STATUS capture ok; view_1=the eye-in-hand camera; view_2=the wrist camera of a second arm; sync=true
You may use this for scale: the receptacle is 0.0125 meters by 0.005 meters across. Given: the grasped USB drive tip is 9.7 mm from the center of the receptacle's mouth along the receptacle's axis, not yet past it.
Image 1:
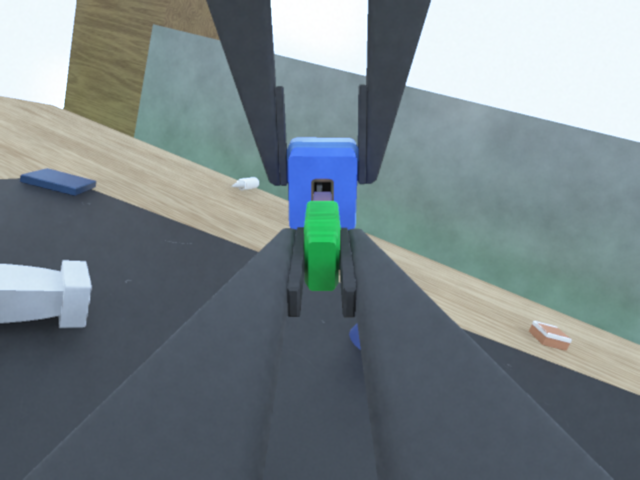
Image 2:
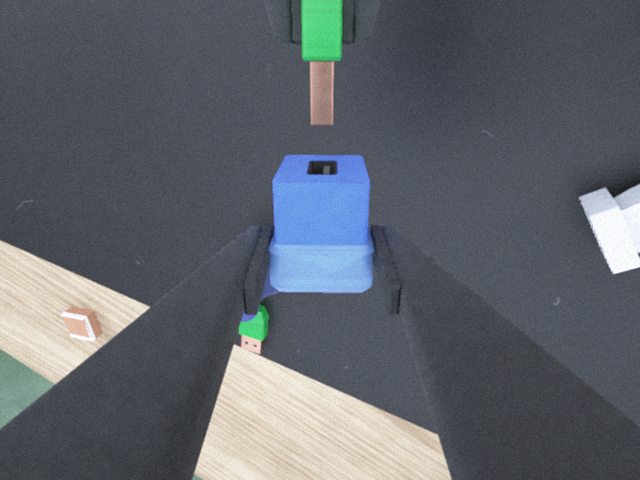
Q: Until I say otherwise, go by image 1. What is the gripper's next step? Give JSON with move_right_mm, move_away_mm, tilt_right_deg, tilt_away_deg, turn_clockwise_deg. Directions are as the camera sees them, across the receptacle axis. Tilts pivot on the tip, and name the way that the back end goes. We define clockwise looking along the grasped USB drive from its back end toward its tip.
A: {"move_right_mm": 0.0, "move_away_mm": 0.0, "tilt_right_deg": 0, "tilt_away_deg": 0, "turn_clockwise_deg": 0}
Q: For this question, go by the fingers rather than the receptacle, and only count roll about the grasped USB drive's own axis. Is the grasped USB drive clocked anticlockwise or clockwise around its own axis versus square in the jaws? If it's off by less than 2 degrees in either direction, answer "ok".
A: ok
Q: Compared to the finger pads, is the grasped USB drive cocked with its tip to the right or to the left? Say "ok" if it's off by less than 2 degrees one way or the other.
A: ok
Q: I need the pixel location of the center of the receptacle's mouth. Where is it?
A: (322, 202)
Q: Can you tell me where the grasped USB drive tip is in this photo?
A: (322, 213)
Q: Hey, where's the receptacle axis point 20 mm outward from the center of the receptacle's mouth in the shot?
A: (322, 227)
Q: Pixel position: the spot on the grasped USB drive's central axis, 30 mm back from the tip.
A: (321, 262)
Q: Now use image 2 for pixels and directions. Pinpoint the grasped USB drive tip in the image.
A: (322, 121)
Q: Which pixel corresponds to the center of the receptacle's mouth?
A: (322, 167)
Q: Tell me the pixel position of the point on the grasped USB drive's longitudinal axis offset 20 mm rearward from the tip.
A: (322, 15)
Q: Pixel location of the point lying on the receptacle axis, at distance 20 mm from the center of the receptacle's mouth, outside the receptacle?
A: (322, 69)
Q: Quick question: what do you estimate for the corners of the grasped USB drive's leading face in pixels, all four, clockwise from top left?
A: (313, 118), (333, 118), (333, 125), (310, 125)
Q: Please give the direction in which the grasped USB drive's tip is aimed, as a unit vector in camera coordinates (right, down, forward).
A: [0.00, 0.92, 0.39]
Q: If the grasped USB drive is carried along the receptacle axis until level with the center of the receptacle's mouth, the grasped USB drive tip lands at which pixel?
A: (322, 167)
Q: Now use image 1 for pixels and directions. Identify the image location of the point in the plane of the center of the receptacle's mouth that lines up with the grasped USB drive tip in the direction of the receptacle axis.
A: (322, 202)
